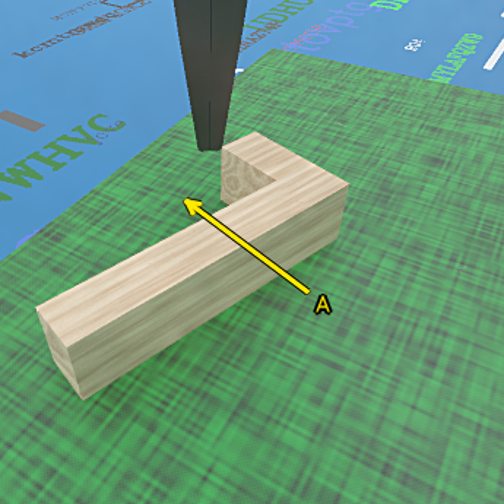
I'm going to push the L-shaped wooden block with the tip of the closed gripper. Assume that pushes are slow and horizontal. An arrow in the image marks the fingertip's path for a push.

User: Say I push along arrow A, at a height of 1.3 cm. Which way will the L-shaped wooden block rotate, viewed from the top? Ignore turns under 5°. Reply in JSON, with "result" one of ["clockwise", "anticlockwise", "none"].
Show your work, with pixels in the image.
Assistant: The push goes from (307, 291) to (187, 201).
In the image, it goes mostly left.
The center of mass is at (223, 246).
The push's line passes above the center of mass.
Pushing left, above the center of mass, turns it counterclockwise.
Answer: {"result": "anticlockwise"}
